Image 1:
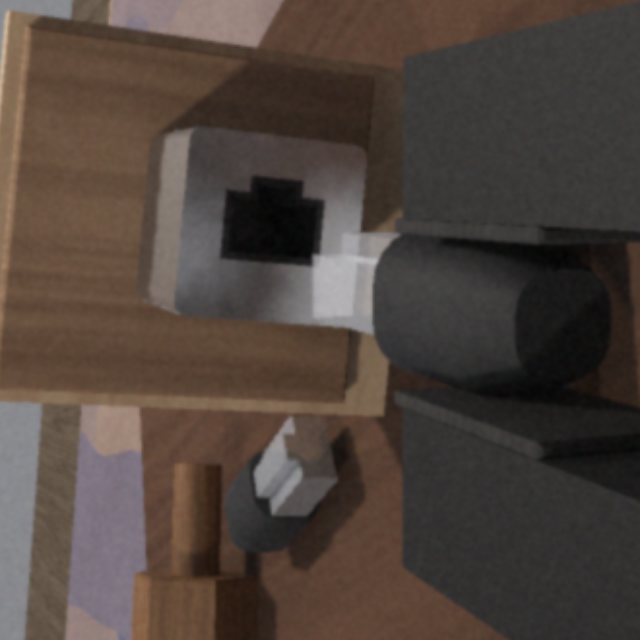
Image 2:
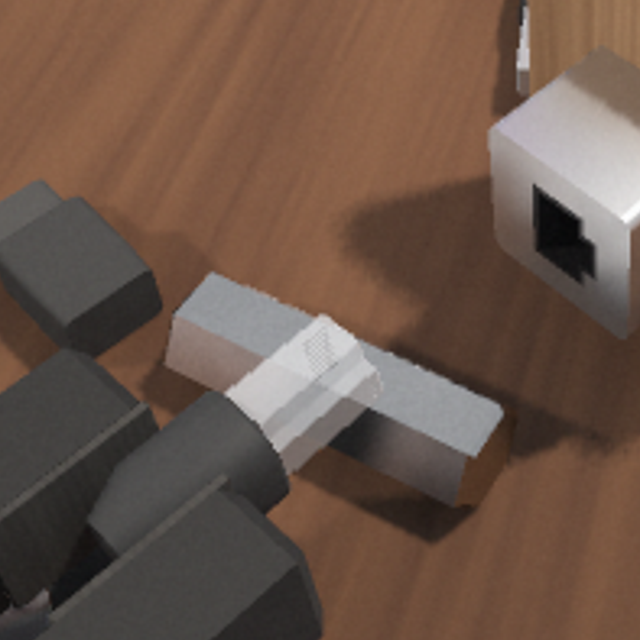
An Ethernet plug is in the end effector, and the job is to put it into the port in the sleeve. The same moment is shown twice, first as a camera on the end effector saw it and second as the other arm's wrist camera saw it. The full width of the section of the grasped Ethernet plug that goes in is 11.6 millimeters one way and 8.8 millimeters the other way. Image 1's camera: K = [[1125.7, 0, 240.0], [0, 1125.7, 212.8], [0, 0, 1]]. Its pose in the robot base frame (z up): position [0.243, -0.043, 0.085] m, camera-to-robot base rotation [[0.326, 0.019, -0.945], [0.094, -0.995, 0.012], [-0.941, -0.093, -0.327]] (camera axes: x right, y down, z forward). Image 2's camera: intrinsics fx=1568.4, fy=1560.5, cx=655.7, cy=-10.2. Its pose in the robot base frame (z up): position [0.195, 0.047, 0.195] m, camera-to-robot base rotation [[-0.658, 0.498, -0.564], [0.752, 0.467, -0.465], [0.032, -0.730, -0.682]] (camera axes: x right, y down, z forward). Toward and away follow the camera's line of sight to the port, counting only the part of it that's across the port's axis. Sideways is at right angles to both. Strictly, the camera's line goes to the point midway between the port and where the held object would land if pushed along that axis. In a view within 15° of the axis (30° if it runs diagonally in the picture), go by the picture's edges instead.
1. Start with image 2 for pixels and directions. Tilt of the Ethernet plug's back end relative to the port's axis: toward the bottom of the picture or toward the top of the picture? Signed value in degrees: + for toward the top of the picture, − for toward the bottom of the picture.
-1

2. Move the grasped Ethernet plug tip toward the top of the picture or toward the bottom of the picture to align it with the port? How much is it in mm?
5 mm down

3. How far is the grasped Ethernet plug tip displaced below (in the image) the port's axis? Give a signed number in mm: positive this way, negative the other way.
-5

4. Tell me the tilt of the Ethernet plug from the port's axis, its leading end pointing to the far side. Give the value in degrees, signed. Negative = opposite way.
-3

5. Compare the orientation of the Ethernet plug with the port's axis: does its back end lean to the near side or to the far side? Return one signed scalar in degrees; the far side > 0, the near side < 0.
3

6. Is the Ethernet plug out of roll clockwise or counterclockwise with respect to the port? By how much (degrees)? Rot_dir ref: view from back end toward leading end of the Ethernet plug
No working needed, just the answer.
6° counterclockwise

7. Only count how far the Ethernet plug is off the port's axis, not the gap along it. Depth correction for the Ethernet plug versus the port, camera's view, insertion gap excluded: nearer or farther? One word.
nearer

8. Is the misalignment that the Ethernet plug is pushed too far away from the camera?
Yes
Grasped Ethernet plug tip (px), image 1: x=361, y=284
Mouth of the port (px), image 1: x=273, y=228
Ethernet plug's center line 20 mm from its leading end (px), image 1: x=465, y=305
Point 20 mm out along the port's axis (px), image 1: x=334, y=234
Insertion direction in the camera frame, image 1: [-0.33, -0.02, 0.95]
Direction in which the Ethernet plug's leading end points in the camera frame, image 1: [-0.37, -0.04, 0.93]
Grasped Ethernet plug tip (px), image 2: x=352, y=355
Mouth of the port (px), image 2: x=558, y=235
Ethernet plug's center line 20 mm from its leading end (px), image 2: x=217, y=469
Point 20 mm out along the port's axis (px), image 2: x=446, y=329
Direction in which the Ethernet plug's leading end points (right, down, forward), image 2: [0.67, -0.53, 0.53]
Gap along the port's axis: 31 mm
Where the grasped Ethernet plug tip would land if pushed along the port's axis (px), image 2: x=530, y=210
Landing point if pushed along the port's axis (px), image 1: x=262, y=265

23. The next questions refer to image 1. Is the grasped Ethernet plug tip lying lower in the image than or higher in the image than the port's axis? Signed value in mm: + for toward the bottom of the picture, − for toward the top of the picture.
5
